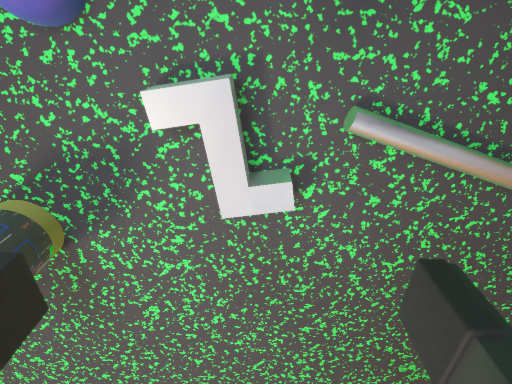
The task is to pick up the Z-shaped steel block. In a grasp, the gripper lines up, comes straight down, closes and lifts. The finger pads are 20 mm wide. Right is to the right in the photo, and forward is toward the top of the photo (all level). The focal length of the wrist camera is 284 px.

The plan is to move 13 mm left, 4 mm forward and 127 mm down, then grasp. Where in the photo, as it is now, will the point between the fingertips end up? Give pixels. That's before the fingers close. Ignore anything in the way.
(223, 139)

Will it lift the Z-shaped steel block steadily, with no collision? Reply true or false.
true

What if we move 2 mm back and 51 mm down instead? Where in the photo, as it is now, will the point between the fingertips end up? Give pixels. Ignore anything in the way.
(234, 202)

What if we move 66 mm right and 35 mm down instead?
(394, 219)
